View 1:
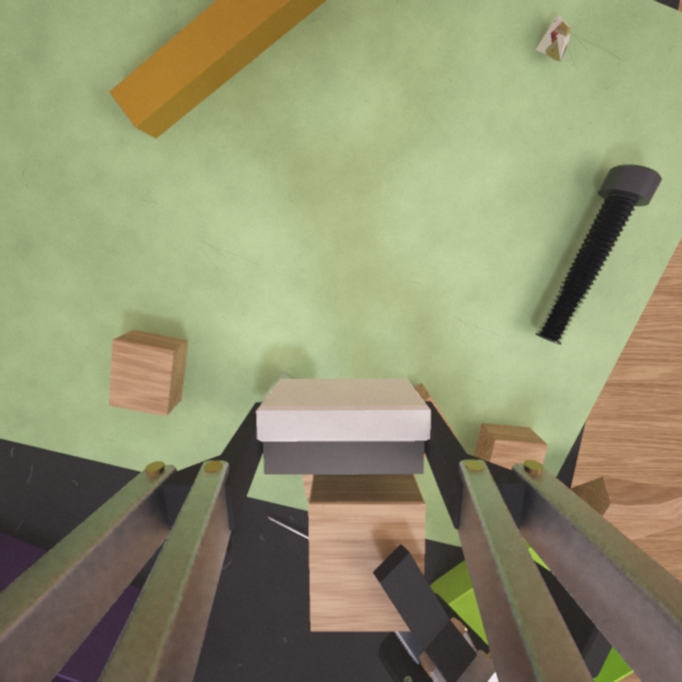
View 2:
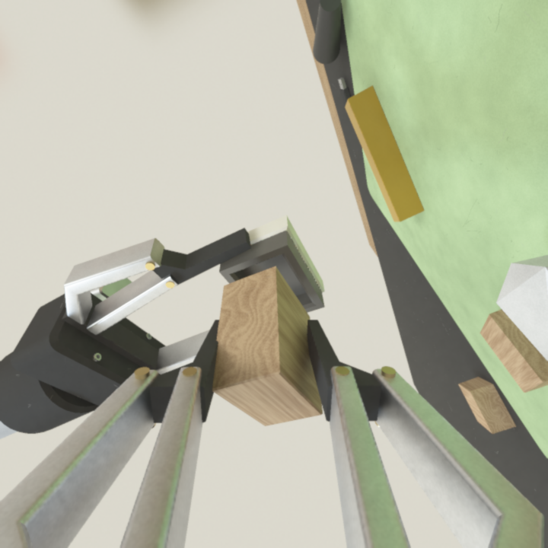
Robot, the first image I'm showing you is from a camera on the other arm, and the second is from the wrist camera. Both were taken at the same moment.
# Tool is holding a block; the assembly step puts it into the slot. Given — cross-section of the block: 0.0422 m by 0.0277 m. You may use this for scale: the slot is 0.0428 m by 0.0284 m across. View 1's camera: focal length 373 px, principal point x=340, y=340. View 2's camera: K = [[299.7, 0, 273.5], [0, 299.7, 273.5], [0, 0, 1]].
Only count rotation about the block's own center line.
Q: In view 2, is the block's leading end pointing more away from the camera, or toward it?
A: away

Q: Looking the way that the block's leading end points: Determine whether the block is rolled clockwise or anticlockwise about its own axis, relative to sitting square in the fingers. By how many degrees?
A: 27° anticlockwise

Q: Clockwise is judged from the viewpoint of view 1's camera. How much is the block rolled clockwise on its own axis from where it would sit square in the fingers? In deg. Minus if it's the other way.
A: 27
